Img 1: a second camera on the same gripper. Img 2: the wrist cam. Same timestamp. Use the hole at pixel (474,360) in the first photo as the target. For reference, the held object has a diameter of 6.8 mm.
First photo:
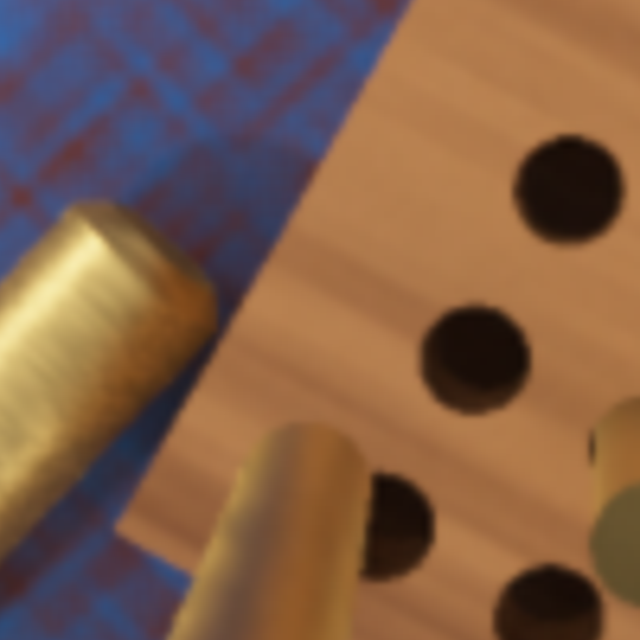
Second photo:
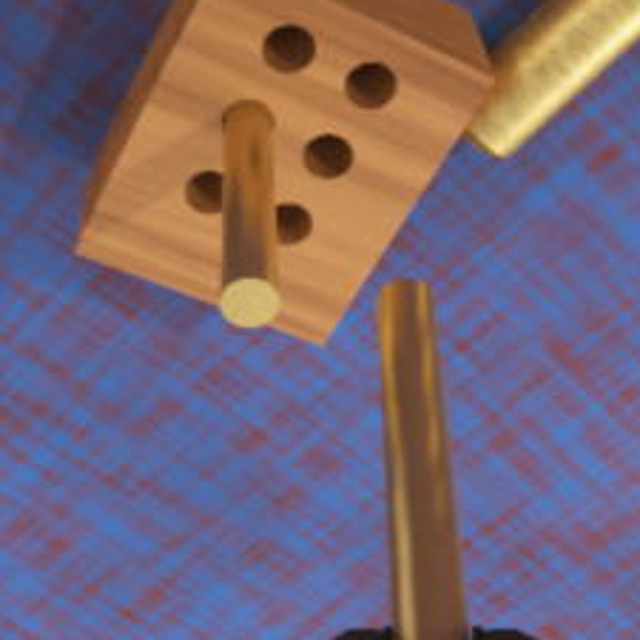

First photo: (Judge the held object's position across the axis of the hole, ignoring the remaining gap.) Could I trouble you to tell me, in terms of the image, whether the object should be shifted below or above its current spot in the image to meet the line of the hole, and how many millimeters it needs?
Above, 3 mm

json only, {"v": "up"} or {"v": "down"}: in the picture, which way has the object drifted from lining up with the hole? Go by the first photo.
{"v": "down"}

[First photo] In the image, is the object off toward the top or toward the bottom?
Bottom

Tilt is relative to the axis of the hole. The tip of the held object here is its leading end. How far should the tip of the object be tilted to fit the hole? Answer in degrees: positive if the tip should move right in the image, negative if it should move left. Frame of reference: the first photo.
+3.2°

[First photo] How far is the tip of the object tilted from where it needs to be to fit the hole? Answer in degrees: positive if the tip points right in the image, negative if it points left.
-3.2°

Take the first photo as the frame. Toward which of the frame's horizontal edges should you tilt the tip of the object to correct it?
Toward the bottom edge

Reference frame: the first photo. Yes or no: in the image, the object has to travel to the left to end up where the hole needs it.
No

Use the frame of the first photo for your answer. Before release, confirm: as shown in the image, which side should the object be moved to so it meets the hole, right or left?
Right

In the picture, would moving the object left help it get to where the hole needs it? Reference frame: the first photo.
No
